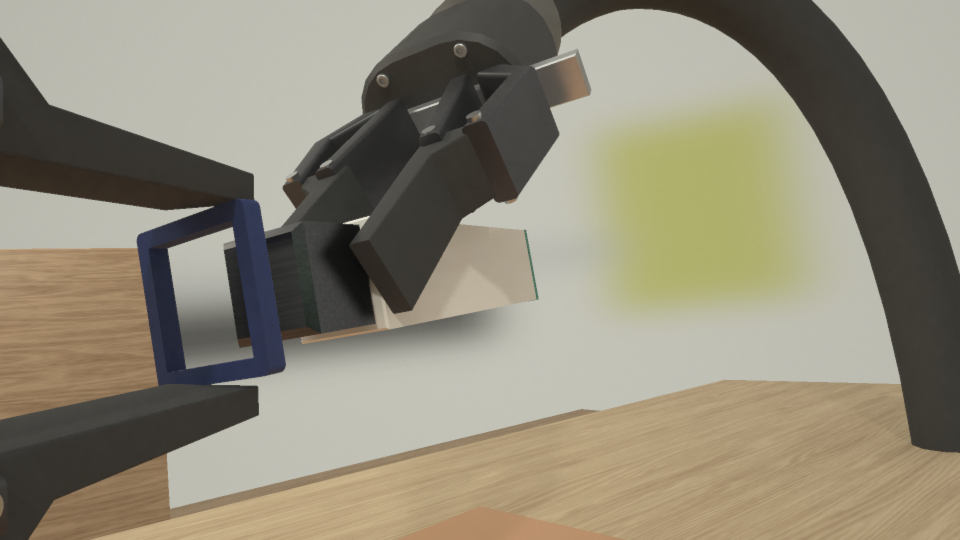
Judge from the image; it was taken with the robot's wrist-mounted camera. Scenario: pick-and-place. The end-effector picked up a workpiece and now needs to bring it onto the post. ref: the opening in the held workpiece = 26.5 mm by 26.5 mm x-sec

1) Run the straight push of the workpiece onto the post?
No. Tilt the workpiece's back end 3° towards the camera, pivoting on its leading end. Shift the workpiece 1.7 mm up in the image and 1.2 mm towards the camera. Then slide it straight on.
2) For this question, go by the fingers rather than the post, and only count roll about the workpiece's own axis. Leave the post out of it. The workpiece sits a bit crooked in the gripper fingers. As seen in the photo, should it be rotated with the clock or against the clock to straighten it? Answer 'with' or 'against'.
with
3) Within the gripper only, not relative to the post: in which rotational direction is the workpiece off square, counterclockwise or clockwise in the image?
Counterclockwise
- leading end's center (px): (216, 298)
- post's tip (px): (263, 287)
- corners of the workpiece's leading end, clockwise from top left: (154, 235), (260, 198), (288, 371), (178, 387)
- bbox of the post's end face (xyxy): [223, 231, 306, 339]
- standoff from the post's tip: 11.6 mm
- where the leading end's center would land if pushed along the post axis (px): (260, 294)
